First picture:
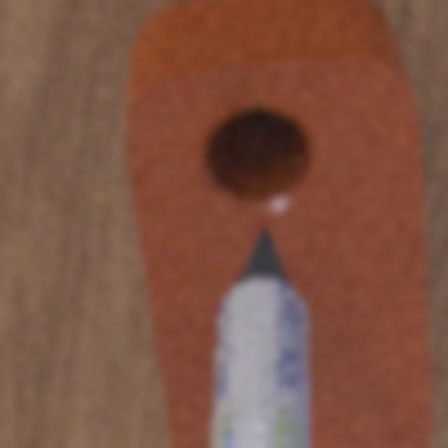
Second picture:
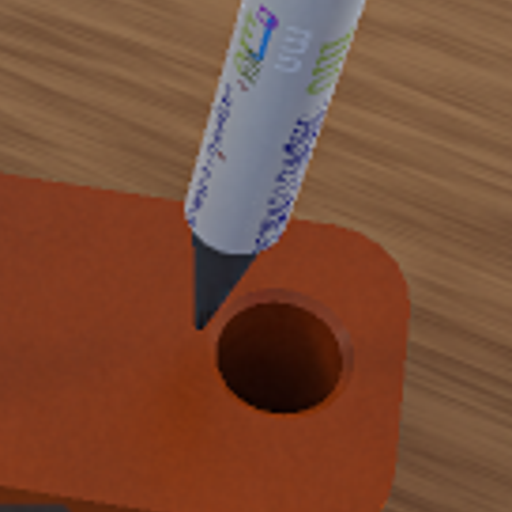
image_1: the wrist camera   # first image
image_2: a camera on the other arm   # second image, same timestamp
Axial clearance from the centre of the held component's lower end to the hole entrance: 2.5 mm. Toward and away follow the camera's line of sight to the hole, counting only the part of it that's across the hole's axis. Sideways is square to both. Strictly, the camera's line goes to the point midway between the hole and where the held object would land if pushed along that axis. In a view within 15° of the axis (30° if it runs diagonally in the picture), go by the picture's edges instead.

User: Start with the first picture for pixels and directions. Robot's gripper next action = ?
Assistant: Tilt the held component's rear end 3° right, pivoting on its leading end. Move the held component 9.4 mm to the near side. Then push it straight in.
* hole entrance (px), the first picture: (259, 159)
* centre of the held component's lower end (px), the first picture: (264, 230)
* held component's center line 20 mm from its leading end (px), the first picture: (263, 304)
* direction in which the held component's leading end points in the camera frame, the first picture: [0.05, -0.57, 0.82]
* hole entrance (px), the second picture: (280, 352)
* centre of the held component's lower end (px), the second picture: (199, 326)
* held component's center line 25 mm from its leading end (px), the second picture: (239, 200)
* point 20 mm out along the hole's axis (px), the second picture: (312, 263)
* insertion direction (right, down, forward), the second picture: [0.04, 0.45, 0.89]
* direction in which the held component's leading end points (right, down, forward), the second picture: [0.01, 0.49, 0.87]
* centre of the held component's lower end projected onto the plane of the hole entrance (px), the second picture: (196, 337)
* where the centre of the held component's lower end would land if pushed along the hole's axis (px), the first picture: (263, 221)
